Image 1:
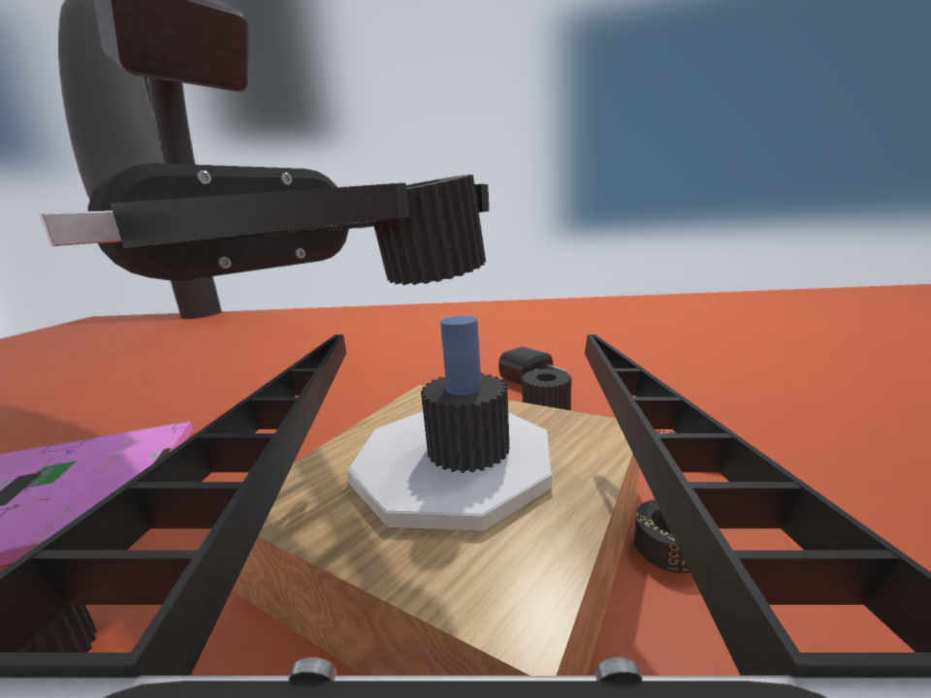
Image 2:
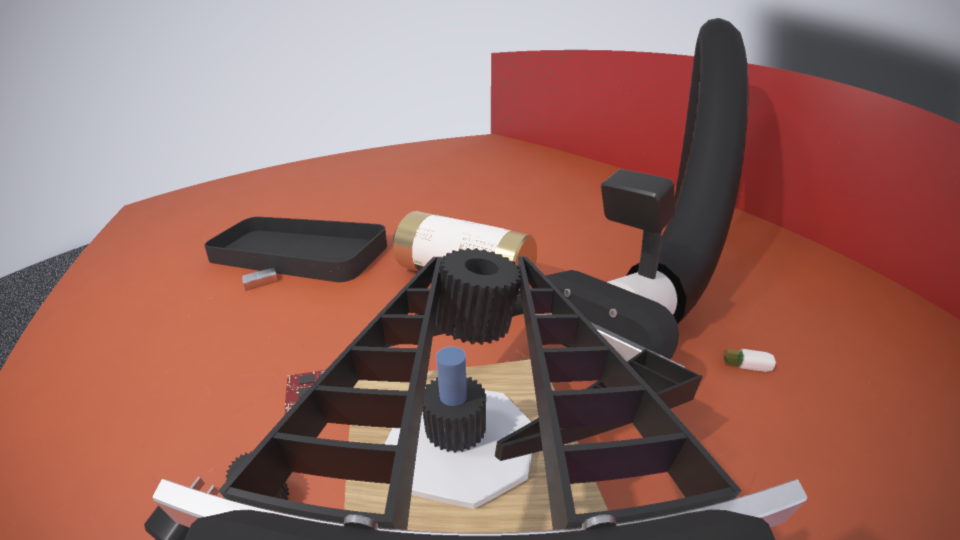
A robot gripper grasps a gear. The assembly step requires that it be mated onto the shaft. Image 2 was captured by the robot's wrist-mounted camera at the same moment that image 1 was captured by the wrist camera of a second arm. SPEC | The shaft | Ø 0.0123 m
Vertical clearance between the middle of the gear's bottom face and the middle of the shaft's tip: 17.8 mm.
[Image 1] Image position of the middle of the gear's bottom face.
(436, 269)
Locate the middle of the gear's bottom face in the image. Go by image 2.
(472, 320)
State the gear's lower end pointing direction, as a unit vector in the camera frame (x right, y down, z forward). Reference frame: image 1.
[0.17, 0.90, 0.41]
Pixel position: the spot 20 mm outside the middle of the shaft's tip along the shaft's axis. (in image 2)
(448, 316)
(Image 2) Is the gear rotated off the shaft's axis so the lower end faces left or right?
left
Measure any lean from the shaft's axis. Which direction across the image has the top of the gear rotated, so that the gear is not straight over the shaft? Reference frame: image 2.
Right
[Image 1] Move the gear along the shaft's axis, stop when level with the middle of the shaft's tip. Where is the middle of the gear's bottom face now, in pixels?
(441, 326)
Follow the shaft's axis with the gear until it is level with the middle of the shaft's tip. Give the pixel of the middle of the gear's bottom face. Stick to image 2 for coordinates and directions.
(472, 355)
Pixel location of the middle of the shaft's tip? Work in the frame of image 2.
(450, 355)
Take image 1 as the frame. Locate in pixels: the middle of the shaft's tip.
(458, 320)
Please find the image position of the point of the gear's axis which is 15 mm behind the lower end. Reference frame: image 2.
(477, 287)
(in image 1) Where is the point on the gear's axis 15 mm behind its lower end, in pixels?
(426, 217)
